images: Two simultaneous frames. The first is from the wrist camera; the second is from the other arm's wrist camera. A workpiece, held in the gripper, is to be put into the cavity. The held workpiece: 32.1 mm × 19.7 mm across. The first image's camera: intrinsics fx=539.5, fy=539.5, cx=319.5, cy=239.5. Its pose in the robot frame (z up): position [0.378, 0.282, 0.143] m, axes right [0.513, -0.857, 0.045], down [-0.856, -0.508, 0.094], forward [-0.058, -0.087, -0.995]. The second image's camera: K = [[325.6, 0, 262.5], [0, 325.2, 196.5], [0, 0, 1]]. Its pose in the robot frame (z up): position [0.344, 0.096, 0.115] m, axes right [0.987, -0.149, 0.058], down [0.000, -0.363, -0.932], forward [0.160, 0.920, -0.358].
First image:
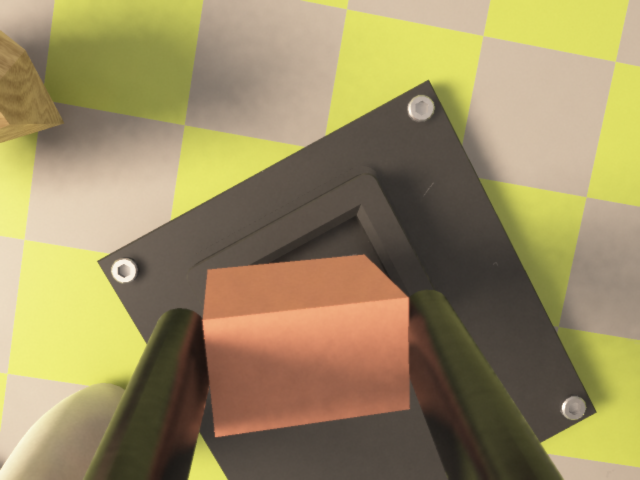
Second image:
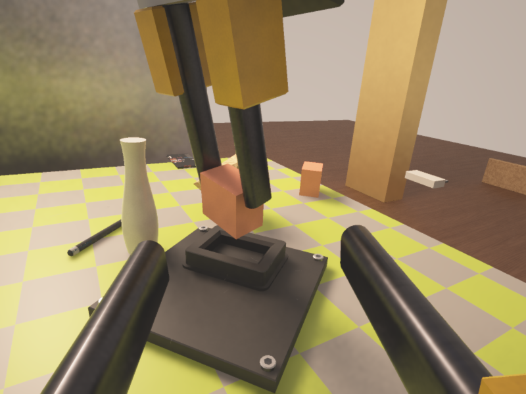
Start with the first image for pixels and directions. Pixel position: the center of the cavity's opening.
[315, 291]

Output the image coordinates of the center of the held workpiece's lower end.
[290, 307]

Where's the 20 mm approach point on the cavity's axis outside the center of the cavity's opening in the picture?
[319, 310]

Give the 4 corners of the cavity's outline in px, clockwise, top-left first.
[228, 285], [357, 215], [401, 296], [274, 365]

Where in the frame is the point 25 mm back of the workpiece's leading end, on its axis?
[309, 359]

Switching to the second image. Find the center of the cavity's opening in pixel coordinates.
[237, 245]

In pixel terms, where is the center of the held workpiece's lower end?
[232, 219]

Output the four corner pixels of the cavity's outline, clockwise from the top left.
[203, 246], [221, 231], [270, 244], [256, 261]

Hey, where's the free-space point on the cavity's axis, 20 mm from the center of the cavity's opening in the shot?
[238, 215]

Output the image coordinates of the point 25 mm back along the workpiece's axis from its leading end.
[231, 182]

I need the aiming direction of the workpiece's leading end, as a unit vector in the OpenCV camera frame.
[-0.04, 0.85, 0.52]

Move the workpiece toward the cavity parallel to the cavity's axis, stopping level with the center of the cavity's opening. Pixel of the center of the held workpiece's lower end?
[231, 241]

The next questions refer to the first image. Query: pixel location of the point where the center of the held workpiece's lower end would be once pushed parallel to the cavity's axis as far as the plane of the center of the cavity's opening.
[291, 293]

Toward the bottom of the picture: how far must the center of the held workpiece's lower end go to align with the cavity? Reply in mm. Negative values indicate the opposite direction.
-0.5

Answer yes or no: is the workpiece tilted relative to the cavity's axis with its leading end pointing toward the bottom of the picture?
no

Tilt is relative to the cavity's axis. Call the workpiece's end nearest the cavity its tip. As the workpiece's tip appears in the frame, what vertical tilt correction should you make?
Tip tilted down

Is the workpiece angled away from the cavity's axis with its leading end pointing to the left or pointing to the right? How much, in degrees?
left, 7°

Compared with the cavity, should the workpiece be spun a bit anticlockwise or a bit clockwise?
anticlockwise

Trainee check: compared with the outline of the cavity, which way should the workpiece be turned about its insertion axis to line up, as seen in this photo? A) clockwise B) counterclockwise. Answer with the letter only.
B

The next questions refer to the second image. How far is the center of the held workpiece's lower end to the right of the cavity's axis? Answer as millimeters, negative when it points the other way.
-3.8

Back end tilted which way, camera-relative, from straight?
Toward the camera.
